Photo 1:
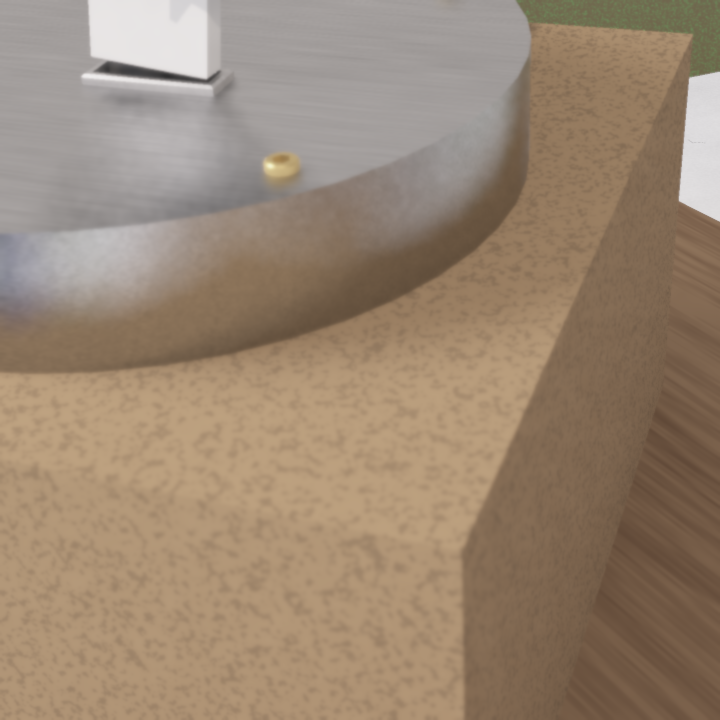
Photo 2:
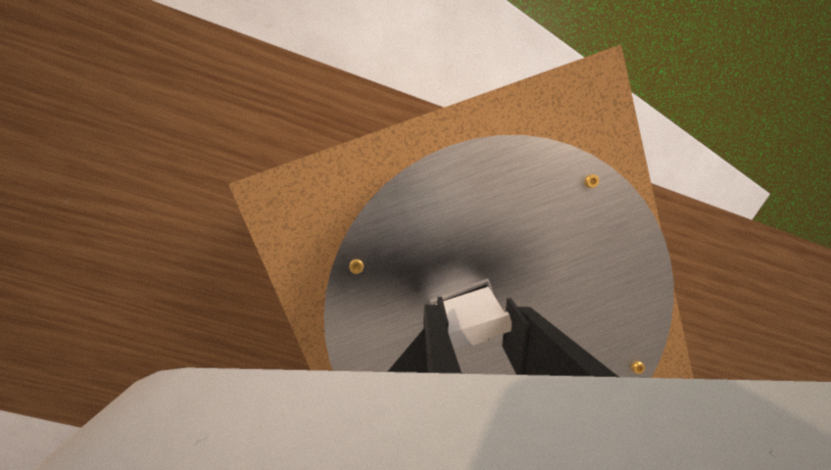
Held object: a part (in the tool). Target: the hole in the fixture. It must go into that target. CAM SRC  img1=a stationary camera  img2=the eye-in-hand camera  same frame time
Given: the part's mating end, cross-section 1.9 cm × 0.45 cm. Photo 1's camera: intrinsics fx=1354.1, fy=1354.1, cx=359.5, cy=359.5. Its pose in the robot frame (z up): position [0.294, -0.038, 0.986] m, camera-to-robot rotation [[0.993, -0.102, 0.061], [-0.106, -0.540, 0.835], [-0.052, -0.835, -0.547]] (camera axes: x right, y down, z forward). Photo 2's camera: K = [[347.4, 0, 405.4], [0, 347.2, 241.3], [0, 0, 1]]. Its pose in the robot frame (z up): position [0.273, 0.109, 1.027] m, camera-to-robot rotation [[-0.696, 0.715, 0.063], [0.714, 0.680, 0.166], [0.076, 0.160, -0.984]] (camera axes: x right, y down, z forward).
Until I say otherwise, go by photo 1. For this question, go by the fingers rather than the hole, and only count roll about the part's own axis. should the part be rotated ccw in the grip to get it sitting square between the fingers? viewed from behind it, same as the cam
no
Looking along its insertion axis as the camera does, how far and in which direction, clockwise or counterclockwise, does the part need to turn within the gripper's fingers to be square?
It needs to turn 21° clockwise in the fingers.
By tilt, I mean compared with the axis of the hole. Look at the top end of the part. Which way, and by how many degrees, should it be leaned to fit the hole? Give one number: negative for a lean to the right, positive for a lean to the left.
+7°
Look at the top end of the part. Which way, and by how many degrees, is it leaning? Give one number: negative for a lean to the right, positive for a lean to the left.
-7°
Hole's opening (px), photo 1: (156,71)
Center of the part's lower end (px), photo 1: (155,64)
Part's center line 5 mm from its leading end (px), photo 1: (154,31)
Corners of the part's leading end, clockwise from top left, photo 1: (91,57), (106,48), (220,70), (207,80)
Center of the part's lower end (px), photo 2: (463,300)
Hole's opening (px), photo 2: (462,299)
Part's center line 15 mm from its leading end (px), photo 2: (471,321)
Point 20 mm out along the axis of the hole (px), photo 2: (478,322)
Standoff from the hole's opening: 1 mm
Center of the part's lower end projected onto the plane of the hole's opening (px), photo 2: (462,299)
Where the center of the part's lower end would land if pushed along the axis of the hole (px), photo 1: (156,71)
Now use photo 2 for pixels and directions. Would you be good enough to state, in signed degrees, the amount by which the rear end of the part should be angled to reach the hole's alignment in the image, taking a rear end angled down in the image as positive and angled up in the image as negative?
-5°
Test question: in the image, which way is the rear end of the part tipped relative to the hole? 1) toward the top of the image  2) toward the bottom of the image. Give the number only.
2
